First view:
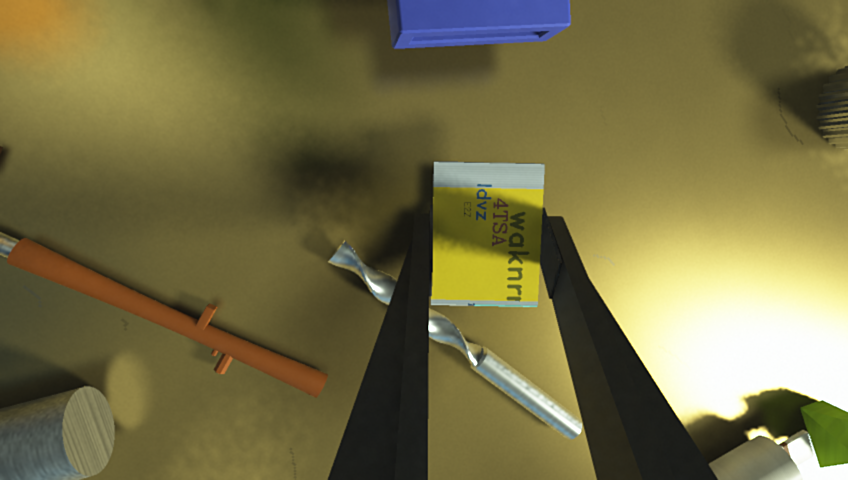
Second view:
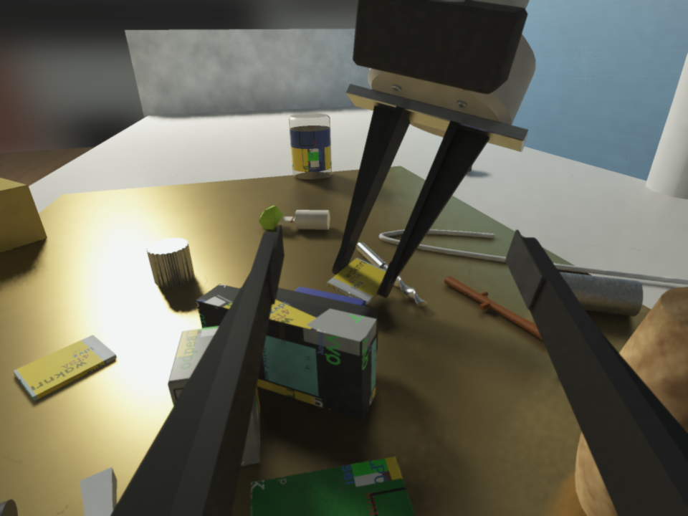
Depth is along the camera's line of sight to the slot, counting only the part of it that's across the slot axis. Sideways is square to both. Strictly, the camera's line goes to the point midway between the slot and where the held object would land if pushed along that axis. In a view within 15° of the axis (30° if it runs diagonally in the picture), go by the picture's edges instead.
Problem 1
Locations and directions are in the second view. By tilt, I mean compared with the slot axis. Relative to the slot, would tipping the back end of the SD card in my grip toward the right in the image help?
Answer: No
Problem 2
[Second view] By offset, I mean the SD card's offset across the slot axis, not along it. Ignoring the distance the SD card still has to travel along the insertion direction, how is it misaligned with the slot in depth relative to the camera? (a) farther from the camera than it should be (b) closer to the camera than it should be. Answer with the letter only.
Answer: a
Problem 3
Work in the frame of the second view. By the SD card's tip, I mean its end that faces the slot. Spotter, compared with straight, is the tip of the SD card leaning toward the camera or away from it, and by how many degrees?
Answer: Away from the camera, 4.6°
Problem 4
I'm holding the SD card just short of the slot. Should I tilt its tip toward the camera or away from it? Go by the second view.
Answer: Toward the camera.
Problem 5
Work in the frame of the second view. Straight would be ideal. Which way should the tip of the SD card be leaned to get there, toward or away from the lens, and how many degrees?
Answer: Toward the lens, 4.6°
